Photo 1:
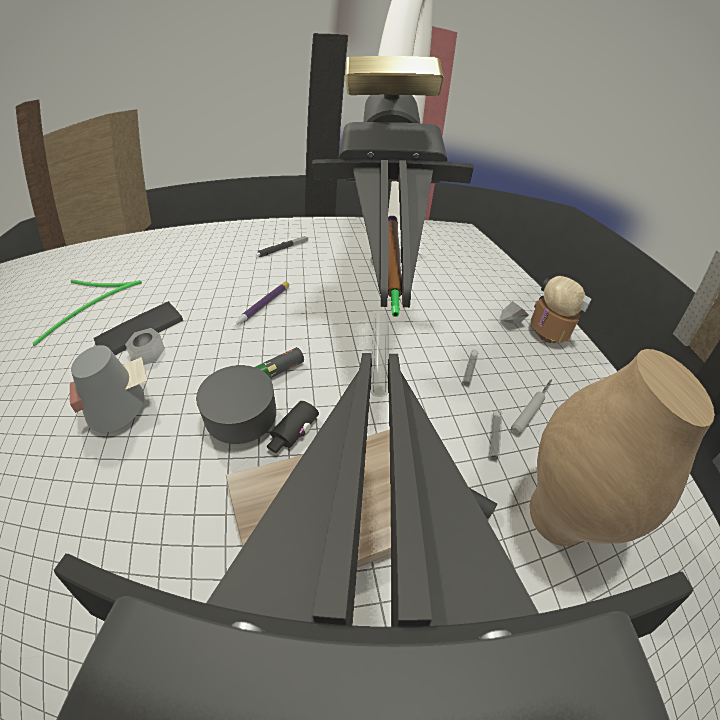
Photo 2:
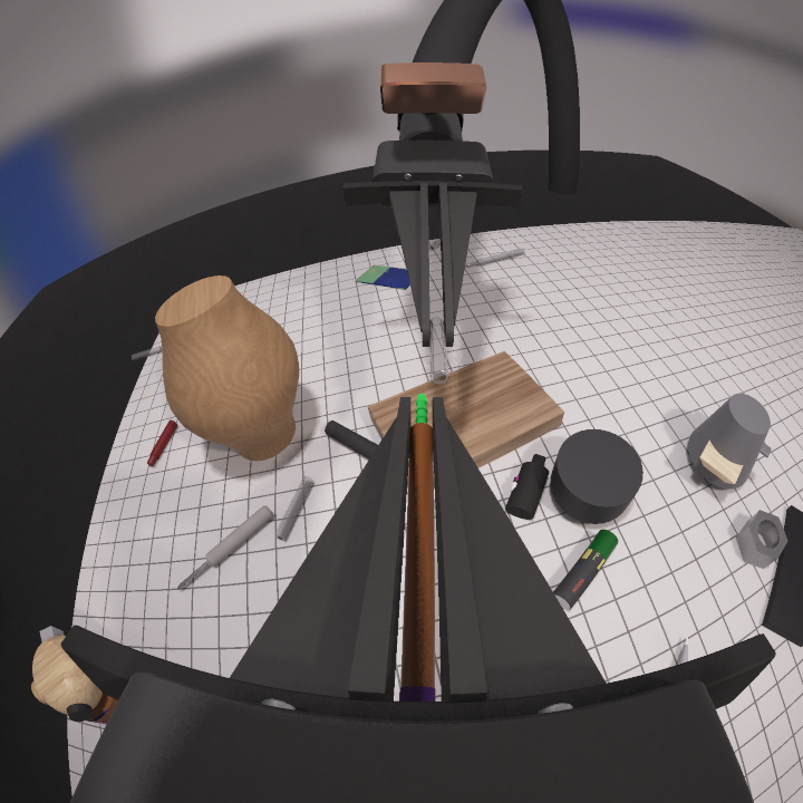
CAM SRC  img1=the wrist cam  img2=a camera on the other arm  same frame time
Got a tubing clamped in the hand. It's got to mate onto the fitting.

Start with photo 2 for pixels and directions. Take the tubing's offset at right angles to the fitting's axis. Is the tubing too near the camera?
Yes
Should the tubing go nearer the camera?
No
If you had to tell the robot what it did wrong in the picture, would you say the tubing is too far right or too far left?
I'd say it's too far right.
